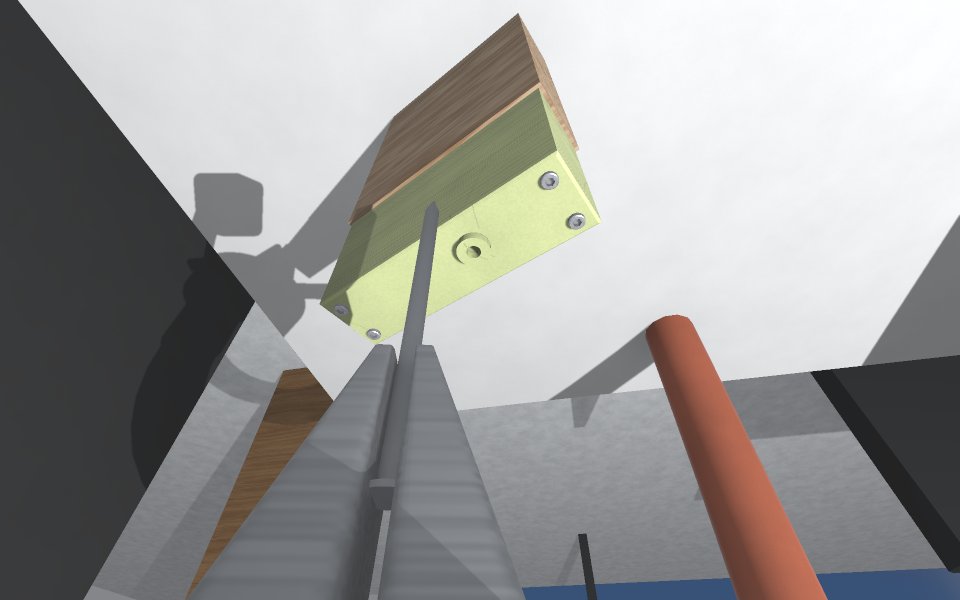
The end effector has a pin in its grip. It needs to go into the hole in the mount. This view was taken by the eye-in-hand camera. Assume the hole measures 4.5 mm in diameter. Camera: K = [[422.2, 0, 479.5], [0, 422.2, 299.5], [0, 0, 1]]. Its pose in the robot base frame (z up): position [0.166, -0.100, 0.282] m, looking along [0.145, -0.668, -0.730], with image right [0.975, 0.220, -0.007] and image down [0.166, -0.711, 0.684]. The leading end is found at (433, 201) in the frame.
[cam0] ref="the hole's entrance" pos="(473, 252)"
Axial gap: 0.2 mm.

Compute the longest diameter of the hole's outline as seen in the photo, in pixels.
15
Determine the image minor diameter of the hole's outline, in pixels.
12
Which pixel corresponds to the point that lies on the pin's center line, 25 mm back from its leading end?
(425, 258)
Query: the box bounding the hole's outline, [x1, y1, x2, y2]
[465, 246, 481, 258]
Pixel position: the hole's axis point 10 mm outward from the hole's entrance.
(472, 273)
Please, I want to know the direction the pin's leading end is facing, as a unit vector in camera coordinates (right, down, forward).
[0.00, -0.69, 0.73]
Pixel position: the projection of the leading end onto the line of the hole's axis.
(473, 252)
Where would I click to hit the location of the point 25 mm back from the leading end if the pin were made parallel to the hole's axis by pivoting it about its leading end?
(424, 258)
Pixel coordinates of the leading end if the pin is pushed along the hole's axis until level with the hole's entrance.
(433, 201)
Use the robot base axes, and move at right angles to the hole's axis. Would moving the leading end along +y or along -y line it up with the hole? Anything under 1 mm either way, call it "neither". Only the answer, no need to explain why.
-y
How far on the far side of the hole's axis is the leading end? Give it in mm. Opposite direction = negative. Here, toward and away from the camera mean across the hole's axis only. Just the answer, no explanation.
-15.6
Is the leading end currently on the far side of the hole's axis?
no
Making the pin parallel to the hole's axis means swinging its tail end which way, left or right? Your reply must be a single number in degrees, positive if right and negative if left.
0
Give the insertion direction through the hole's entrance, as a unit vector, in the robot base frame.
[0.00, 0.00, -1.00]
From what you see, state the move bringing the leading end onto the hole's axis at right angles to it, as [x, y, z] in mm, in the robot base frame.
[14.1, -14.2, 0.0]
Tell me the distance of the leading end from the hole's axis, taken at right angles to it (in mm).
20.0
